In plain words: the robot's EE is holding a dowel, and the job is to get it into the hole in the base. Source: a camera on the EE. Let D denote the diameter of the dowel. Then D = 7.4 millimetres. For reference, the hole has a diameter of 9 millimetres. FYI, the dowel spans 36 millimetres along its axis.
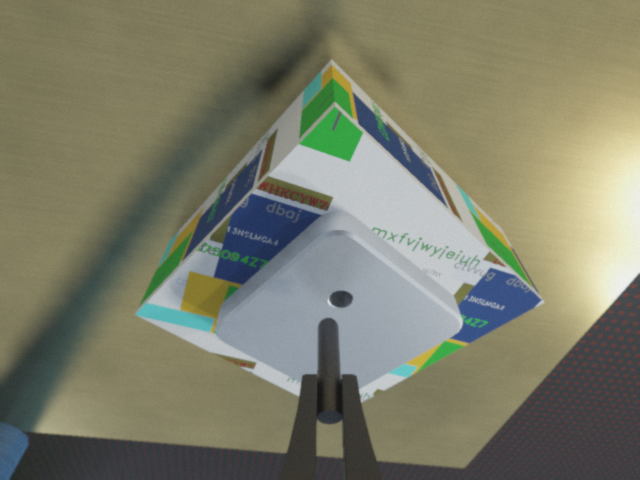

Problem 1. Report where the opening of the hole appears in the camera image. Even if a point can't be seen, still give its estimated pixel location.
(340, 299)

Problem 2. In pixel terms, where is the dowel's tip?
(328, 320)

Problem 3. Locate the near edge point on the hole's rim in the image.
(340, 290)

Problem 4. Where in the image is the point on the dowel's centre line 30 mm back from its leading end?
(329, 397)

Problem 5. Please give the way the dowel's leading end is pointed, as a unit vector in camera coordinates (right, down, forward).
[0.00, -0.61, 0.79]

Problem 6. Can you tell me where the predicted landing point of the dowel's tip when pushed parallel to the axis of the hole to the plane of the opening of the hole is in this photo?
(327, 304)

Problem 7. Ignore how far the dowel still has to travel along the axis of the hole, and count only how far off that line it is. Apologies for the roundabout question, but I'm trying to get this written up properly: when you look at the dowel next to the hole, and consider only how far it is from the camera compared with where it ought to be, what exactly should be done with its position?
Move it closer to the camera

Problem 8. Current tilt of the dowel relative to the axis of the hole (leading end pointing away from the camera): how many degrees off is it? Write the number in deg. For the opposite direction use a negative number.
1
